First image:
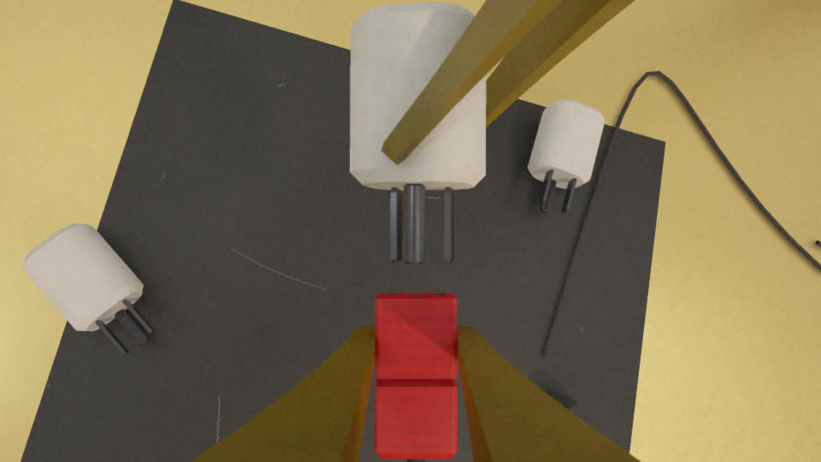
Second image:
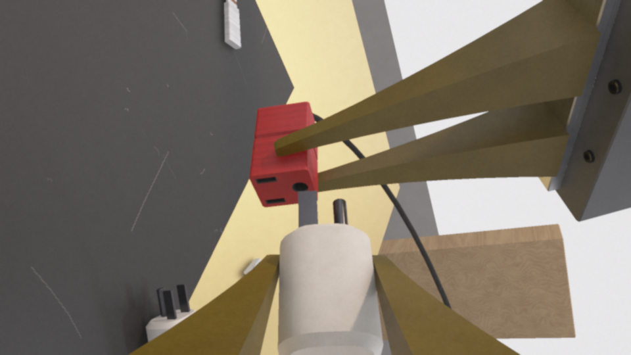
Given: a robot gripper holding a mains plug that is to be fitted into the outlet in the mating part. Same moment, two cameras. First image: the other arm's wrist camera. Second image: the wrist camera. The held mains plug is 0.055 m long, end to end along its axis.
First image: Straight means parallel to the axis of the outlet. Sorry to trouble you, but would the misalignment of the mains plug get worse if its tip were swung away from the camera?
Yes
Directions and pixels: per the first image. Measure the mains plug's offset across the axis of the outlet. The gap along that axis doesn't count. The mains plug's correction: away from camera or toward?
Away from the camera.
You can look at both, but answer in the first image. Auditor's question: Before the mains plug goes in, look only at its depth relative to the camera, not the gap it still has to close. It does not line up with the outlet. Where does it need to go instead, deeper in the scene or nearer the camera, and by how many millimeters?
Deeper in the scene, 14.3 mm
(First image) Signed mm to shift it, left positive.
0.6 mm
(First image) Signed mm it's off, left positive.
-0.6 mm
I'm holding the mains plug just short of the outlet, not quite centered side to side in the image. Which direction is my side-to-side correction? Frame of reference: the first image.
Leftward.
